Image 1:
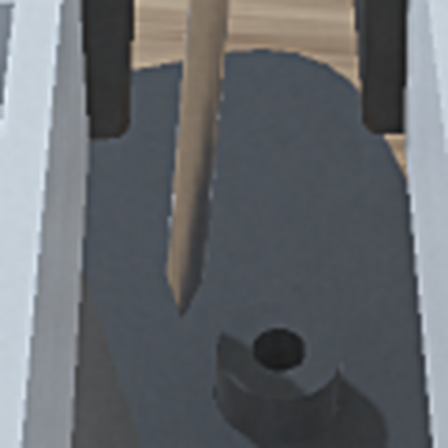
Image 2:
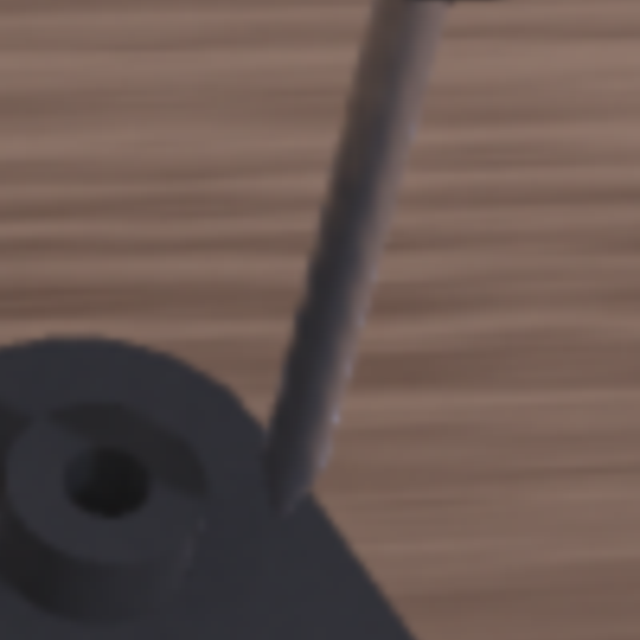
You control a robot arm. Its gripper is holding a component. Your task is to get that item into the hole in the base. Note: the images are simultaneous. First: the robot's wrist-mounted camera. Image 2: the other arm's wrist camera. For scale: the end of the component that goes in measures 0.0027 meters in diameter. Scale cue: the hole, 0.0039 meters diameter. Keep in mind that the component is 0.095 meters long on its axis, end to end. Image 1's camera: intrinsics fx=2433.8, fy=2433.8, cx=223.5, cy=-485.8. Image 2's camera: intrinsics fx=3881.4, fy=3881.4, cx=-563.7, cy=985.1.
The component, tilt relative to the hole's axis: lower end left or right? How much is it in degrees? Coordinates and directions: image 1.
left, 3°
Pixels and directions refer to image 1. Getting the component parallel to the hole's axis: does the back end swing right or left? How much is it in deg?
left, 3°
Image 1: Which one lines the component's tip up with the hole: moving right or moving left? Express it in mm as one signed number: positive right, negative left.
7.0
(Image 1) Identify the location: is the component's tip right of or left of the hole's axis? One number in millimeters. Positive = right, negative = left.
-7.0
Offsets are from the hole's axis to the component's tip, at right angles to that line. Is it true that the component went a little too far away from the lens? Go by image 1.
Yes
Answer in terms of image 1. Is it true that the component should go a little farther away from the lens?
No
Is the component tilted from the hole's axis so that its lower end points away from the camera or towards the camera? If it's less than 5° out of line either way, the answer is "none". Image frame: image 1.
none
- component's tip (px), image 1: (181,314)
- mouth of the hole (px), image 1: (279,349)
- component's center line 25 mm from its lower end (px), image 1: (205,45)
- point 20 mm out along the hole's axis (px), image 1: (289,136)
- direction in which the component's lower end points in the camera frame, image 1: [-0.07, 0.87, 0.48]
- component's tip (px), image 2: (278,518)
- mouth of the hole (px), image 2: (106,482)
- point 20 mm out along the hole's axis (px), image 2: (191,164)
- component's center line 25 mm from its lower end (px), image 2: (381,116)
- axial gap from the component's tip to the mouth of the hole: 0.2 mm
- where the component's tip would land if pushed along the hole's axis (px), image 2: (277,520)
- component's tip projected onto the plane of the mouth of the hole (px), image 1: (181,316)
